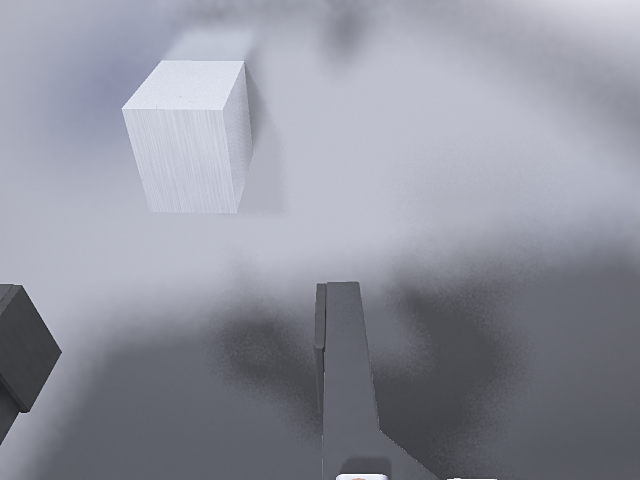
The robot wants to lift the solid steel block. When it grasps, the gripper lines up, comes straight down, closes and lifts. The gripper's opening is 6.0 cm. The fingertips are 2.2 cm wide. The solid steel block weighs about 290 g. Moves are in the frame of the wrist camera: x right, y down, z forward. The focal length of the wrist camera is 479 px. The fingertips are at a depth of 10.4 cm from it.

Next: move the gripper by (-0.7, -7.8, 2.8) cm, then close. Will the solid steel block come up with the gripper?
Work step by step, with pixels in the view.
Open fingertips: (77, 22) and (293, 16)
Their height above the table: 2.1 cm
Way in: clear.
Between the pads: nothing. They close 0.7 cm to the side of it.
Answer: No
